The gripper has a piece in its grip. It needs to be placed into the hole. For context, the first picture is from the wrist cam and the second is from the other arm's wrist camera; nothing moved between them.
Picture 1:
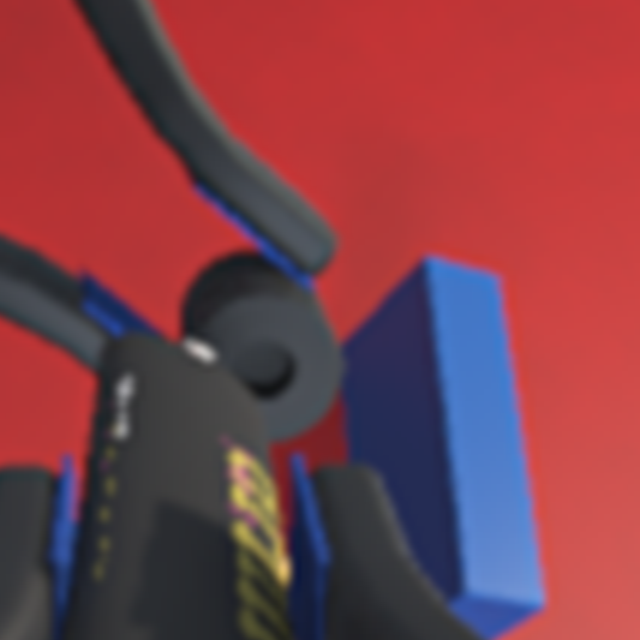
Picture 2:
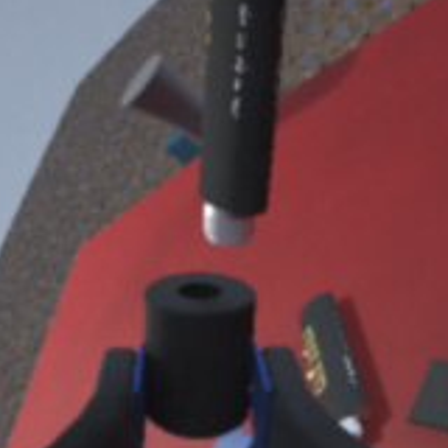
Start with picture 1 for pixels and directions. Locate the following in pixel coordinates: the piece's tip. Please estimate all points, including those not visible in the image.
(183, 370)
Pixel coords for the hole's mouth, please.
(264, 370)
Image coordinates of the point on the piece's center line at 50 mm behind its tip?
(183, 595)
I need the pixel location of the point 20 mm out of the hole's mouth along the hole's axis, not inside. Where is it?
(278, 428)
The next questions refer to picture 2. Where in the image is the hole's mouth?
(199, 290)
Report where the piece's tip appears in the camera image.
(228, 240)
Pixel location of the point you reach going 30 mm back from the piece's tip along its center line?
(244, 33)
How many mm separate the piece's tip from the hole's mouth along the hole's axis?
11.9 mm
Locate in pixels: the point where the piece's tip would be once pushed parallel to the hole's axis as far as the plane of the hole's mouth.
(225, 314)
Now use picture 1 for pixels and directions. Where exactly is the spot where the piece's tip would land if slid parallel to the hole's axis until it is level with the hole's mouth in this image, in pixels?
(180, 338)
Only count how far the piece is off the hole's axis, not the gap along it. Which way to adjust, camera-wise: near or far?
Far.
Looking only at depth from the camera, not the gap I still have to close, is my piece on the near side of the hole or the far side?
It's on the near side.
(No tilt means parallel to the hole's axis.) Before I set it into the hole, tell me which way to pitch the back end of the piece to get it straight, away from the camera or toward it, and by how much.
Toward the camera by 3°
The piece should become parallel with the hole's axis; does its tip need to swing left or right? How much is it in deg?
Left, 2°
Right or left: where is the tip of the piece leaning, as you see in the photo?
right
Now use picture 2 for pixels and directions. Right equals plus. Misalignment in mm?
4.2 mm
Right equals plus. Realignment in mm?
-4.2 mm
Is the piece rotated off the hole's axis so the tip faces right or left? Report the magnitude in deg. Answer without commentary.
Left, 3°
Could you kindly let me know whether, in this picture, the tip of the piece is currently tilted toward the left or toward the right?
The tip is tilted toward the left.
